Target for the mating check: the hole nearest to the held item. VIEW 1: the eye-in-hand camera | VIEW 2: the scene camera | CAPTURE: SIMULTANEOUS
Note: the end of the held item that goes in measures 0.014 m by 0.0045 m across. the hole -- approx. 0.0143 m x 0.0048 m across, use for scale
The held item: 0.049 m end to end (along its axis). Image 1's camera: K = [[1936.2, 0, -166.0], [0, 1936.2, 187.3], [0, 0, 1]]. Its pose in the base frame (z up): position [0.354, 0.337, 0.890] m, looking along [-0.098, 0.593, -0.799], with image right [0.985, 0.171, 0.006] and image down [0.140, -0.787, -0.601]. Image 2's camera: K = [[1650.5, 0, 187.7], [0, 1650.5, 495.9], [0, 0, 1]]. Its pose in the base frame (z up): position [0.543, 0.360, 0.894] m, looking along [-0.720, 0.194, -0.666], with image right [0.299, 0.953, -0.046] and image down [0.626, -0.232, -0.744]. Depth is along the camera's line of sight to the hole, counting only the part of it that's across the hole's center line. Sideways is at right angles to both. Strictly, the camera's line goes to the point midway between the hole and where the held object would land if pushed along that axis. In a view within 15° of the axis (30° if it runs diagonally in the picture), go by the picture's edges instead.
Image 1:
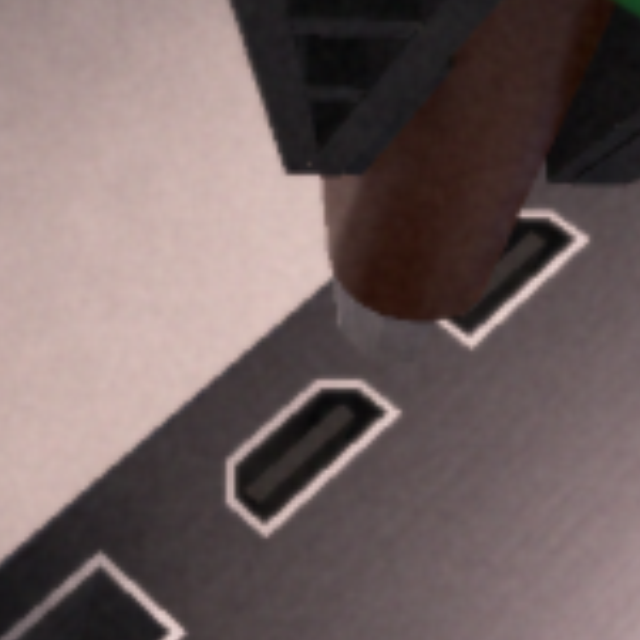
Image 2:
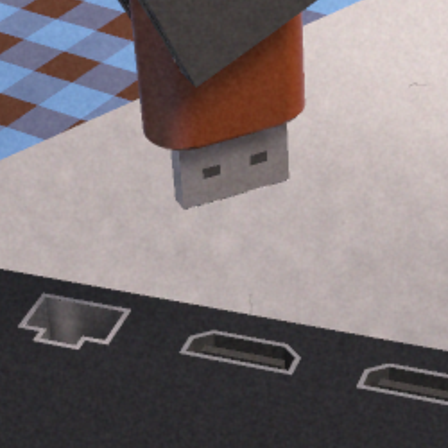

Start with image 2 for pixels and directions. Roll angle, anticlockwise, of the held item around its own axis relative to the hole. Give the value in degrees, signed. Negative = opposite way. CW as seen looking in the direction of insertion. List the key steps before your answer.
Across its tip, its midline runs from [177, 203] to [281, 172]
Matched to the hole, that would run from [176, 181] to [284, 194]
So it's rolled about 44° anticlockwise
=> 44

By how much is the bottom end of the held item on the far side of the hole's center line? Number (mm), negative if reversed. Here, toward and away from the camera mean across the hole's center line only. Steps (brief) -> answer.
Image 2: tip at [229, 187], hole at [242, 350]
Image 1: tip at [367, 268], hole at [302, 447]
Let g be the gap along the axis, d the offset away from image 2's camera, and s the offset to the right in image 2
s ≈ -1.0 mm
In image 2 it looks 19.9 mm out along the axis: 0.8 g + 0.6 d = 19.9
In image 1 it looks -0.4 mm across the axis (right is positive): -1.0 d + 0.01 s = -0.4
Solving: g = 24.6 mm, d = 0.4 mm
=> 0.4

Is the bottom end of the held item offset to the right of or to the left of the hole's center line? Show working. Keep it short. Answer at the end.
Tip at [229, 187], hole at [242, 350]
Gap along the axis ≈ 24.5 mm
Pushed straight in, it lands at [235, 348]
Its miss has a component of 7.5 px to the left
Scale that way ≈ 7.58 px/mm
Offset = 7.5 / 7.58 = 1.0 mm
=> left

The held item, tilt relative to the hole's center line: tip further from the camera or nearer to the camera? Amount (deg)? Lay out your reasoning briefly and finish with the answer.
If it were straight, the held item would be seen about 59° from end-on
It's seen about 60° from end-on
Its back end leans 60 - 59 = 1° further from the camera, so its tip points nearer to the camera
=> nearer, 1°
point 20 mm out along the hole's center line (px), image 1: [363, 298]
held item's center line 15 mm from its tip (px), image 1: [419, 126]
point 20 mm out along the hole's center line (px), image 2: [238, 220]
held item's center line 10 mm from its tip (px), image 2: [224, 113]
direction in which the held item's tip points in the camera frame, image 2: [0.08, 0.75, 0.65]
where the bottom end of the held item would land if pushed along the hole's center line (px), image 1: [292, 455]

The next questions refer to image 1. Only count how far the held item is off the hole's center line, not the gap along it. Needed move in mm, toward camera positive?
-1.0 mm
